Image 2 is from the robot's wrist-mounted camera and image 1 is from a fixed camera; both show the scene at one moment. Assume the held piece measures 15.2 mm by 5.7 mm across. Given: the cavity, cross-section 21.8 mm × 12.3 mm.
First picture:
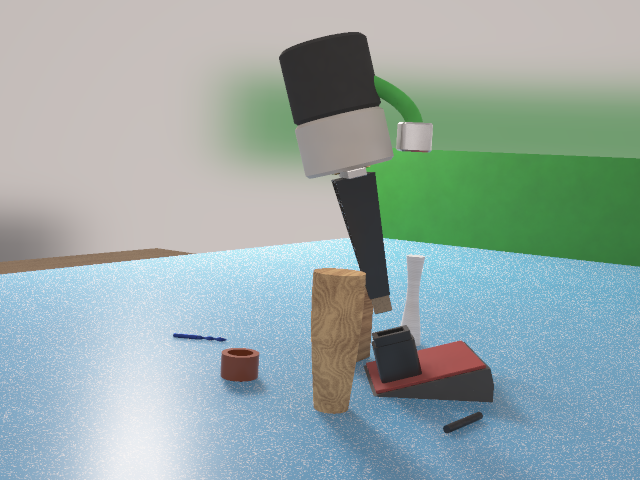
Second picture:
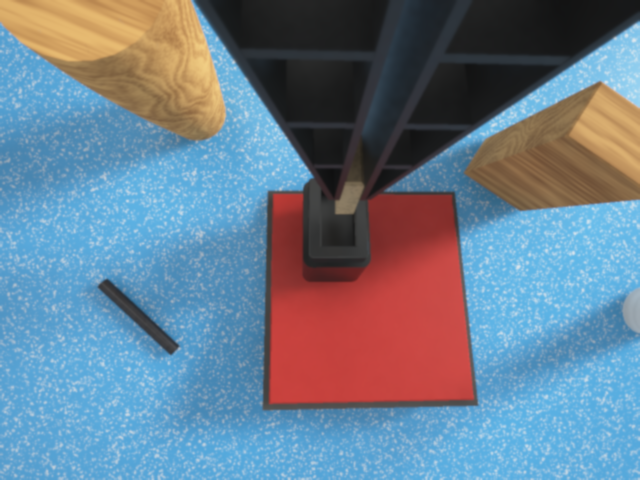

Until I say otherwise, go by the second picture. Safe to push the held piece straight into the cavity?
Yes. It's lined up and straight, so guide it straight in.

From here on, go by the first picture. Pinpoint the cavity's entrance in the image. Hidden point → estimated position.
[390, 331]

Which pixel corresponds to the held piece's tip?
[383, 312]

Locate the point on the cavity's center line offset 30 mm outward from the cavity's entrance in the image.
[382, 297]

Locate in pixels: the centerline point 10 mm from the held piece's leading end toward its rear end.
[380, 300]

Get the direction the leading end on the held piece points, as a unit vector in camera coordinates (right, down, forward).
[0.23, 0.97, 0.10]

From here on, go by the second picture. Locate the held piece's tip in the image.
[343, 192]

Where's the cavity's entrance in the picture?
[338, 216]

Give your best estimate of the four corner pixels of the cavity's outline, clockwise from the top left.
[320, 188], [353, 189], [355, 245], [321, 245]

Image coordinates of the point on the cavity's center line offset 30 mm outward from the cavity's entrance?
[347, 183]

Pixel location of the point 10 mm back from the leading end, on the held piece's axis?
[347, 180]

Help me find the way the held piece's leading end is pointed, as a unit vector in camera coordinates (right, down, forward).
[-0.05, 0.27, 0.96]

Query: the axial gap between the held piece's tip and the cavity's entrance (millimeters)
17.9

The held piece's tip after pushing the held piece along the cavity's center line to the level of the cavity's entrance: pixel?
[338, 211]

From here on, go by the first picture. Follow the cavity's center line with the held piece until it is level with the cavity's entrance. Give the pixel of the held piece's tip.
[388, 332]
